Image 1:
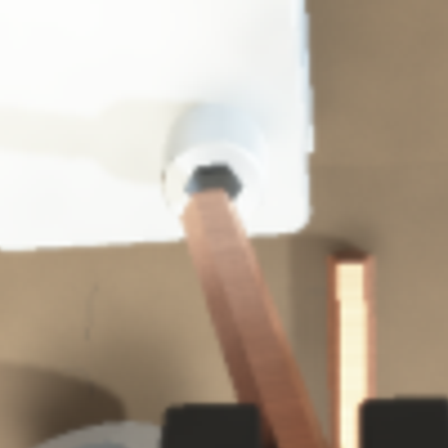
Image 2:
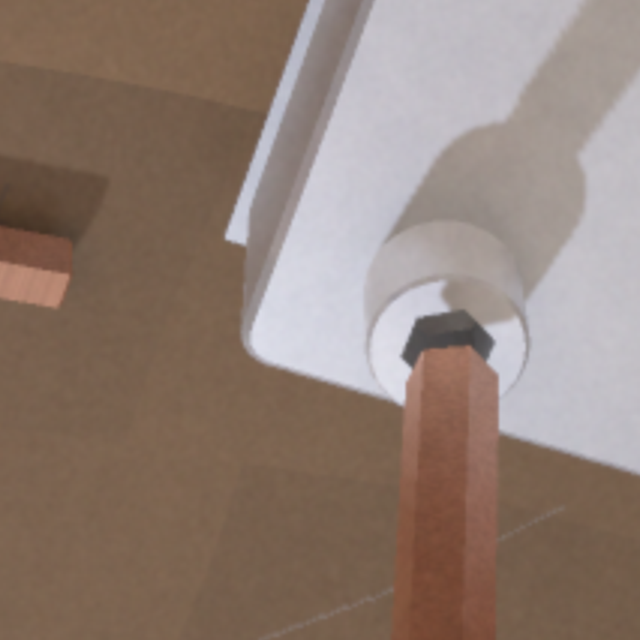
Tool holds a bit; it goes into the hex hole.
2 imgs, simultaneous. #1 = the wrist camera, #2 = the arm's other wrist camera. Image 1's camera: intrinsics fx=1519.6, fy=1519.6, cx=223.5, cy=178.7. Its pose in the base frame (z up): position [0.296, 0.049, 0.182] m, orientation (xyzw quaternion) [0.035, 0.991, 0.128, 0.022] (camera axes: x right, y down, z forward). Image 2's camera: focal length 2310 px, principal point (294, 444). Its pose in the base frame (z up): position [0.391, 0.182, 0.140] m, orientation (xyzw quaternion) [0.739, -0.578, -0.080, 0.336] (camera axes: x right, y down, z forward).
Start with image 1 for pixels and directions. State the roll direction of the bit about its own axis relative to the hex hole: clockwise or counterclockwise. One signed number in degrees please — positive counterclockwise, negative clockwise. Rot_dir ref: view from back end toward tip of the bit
-1.8

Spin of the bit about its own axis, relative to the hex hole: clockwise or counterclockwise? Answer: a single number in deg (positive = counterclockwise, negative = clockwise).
-1.8

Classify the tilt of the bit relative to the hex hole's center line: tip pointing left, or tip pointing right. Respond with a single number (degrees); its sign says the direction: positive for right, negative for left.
-11.6

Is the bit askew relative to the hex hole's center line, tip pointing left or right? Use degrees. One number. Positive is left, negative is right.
11.6

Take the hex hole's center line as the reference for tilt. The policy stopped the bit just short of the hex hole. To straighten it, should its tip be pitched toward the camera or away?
Its tip should be pitched toward the camera.

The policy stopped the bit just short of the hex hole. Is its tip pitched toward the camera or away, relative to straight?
Its tip is pitched away from the camera.

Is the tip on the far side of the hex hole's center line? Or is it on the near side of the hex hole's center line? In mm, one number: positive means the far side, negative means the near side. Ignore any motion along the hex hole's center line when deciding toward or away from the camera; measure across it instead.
0
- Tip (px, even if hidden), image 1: (207, 211)
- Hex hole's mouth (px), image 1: (213, 187)
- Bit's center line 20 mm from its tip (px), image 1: (240, 304)
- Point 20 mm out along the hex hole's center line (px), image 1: (210, 281)
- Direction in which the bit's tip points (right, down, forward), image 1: [-0.19, -0.50, 0.84]
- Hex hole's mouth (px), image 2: (447, 349)
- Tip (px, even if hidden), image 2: (452, 374)
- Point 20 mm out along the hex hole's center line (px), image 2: (460, 486)
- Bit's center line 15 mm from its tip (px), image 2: (447, 510)
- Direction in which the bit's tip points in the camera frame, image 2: [0.07, -0.68, 0.73]
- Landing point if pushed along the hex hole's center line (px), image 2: (449, 342)
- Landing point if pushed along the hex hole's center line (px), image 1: (208, 188)

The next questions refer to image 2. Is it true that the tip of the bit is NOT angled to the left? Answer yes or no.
yes

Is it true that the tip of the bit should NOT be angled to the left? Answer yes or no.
no

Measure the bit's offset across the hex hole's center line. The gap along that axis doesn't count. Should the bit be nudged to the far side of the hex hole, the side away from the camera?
Yes

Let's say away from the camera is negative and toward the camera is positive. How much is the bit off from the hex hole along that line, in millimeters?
+1 mm
